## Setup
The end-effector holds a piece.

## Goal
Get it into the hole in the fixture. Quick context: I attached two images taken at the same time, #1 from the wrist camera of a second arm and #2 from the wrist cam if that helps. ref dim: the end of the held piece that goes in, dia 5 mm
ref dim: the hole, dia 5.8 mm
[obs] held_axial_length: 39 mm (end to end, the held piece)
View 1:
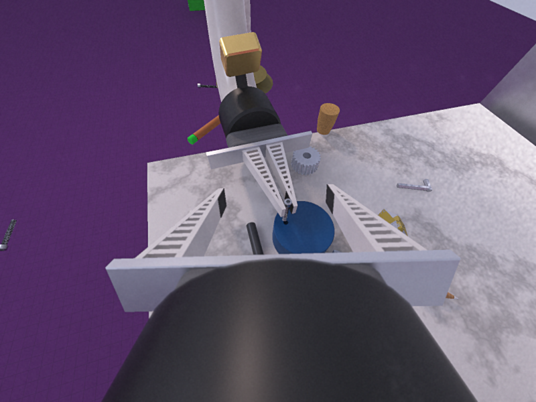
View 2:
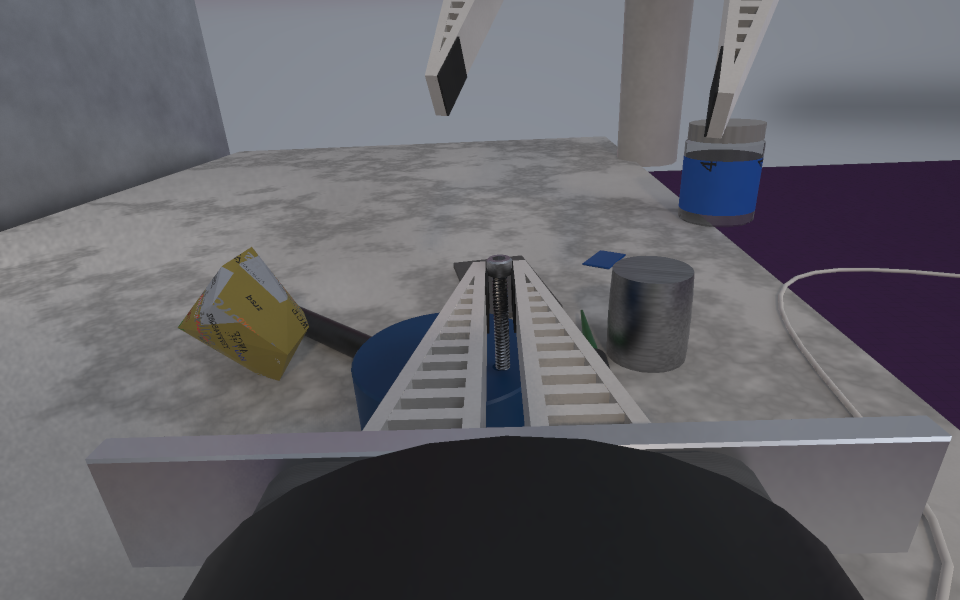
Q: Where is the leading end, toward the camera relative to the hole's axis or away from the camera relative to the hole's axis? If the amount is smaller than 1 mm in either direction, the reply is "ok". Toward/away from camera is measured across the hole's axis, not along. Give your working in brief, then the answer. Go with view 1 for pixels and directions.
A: View 1: leading end at (284, 219), hole at (285, 222)
View 2: leading end at (502, 367), hole at (500, 366)
Let g be the gap along the axis, d the offset away from view 1's camera, and s the offset to the right in view 1
s ≈ -2.4 mm
In view 1 it looks 3.0 mm out along the axis: 0.46 g + 0.89 d + 0.01 s = 3.0
In view 2 it looks -0.3 mm out along the axis: 0.85 g - 0.44 d + 0.28 s = -0.3
Solving: g = 1.7 mm, d = 2.5 mm
Answer: away
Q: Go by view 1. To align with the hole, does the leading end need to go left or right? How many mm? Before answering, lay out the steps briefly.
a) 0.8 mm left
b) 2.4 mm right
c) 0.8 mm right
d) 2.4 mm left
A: Leading end at (284, 219), hole at (285, 222)
Gap along the axis ≈ 1.7 mm
Pushed straight in, it lands at (284, 220)
Its miss has a component of 2.1 px left
Scale that way ≈ 0.87 px/mm
Offset = 2.1 / 0.87 = 2.4 mm
Answer: b
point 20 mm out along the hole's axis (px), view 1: (287, 214)
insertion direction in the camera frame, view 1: [-0.04, 0.53, 0.85]
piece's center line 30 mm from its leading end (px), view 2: (499, 284)
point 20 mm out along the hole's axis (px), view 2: (498, 313)
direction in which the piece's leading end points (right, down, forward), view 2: [0.05, 0.91, 0.40]
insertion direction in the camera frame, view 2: [0.05, 0.91, 0.40]
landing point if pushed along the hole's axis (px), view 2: (503, 371)
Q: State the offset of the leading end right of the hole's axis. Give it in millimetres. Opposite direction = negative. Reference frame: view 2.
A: 0.7
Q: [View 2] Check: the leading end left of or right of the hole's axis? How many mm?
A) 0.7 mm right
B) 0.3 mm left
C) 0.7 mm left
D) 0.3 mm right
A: A
